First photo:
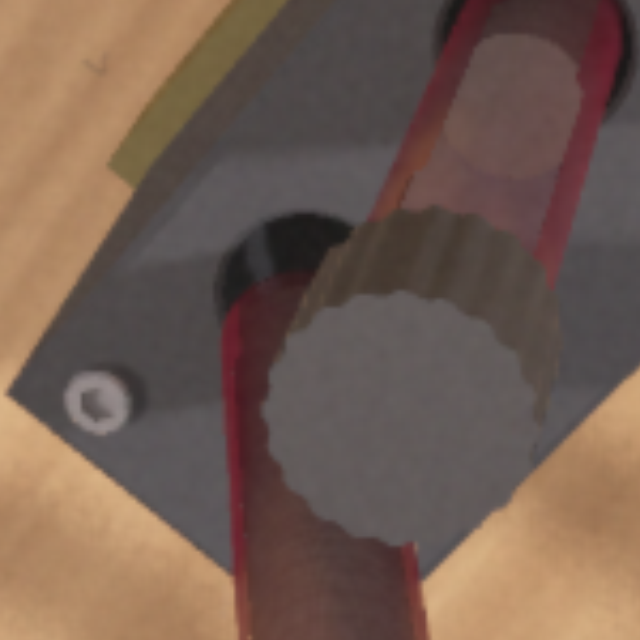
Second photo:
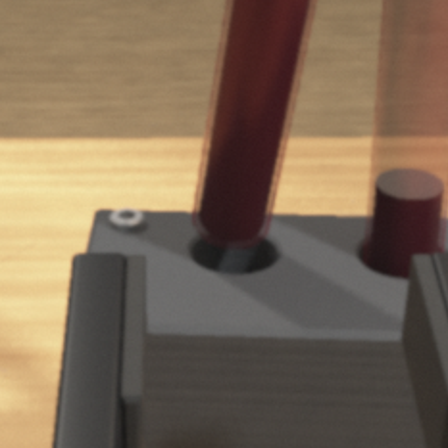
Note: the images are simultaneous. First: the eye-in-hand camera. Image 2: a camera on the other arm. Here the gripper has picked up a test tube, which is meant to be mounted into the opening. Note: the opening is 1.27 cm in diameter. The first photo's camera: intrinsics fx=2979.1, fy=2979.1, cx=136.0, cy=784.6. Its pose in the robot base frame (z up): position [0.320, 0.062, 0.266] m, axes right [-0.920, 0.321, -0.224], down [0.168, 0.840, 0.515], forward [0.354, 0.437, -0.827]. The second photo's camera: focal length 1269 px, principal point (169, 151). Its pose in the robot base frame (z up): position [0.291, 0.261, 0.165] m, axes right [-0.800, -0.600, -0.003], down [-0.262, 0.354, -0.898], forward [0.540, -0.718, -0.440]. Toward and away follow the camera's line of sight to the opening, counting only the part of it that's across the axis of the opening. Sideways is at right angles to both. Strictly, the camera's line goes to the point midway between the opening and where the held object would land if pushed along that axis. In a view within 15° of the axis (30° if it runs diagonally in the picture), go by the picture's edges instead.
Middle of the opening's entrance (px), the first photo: (308, 301)
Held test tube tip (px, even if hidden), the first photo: (299, 339)
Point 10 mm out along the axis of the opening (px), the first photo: (282, 357)
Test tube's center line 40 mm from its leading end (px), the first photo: (330, 622)
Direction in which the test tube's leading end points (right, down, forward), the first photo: [0.00, -0.54, 0.84]
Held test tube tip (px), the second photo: (229, 226)
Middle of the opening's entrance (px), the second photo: (234, 249)
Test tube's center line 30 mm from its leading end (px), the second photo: (262, 50)
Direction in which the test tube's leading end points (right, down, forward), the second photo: [-0.11, 0.79, 0.60]
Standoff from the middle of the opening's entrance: 4 mm
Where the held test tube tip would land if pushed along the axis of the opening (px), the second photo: (229, 252)
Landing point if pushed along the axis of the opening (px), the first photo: (310, 315)
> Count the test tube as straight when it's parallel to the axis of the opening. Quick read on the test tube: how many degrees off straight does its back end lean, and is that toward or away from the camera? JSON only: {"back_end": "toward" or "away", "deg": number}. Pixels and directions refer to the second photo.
{"back_end": "toward", "deg": 10.9}
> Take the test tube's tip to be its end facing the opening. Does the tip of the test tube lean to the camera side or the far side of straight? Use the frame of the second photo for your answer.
It leans to the far side, by 10.9°.
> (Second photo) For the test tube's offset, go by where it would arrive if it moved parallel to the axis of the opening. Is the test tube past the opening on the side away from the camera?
No
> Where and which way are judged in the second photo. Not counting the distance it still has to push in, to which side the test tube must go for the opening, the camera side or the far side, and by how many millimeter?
To the far side, 1 mm.
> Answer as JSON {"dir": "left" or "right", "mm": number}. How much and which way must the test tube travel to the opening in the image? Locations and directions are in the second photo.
{"dir": "right", "mm": 1}
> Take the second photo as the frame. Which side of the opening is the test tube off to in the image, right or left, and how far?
Left, 1 mm
